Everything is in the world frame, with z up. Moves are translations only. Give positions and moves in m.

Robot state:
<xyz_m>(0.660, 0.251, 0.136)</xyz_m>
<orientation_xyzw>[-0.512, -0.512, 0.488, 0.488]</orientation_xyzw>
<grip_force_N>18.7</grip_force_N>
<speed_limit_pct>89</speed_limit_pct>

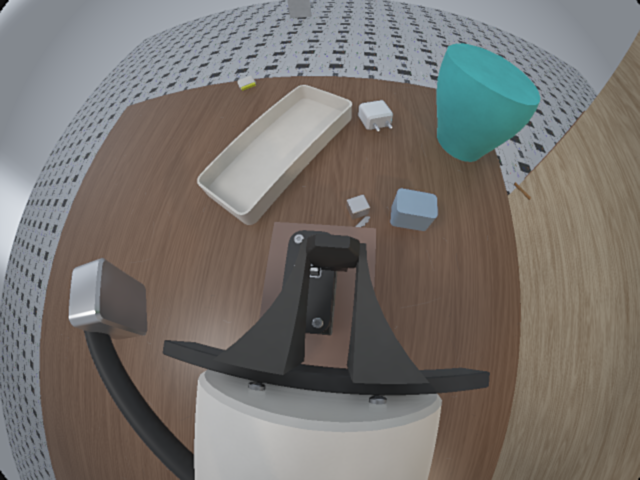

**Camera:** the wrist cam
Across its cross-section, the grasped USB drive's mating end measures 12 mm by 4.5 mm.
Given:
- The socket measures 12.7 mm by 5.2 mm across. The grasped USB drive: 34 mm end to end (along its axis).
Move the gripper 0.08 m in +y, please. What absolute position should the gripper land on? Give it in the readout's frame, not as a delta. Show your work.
Now at (0.660, 0.251, 0.136)
Move by (0.000, 0.080, 0.000)
x: 0.660 + 0.000 = 0.660
y: 0.251 + 0.080 = 0.331
z: 0.136 + 0.000 = 0.136
Answer: (0.660, 0.331, 0.136)
